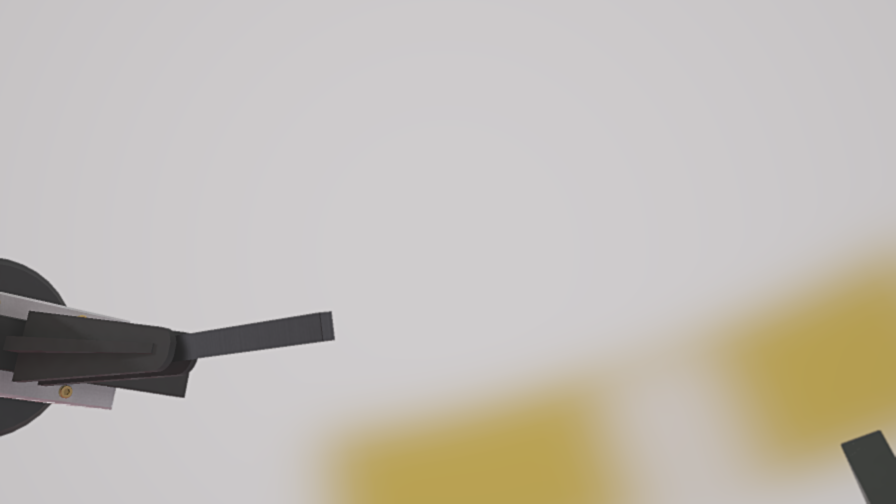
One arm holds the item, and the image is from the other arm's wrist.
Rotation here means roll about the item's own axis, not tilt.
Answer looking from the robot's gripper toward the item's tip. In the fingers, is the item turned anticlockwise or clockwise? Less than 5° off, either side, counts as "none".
Clockwise

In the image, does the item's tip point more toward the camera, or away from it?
Toward
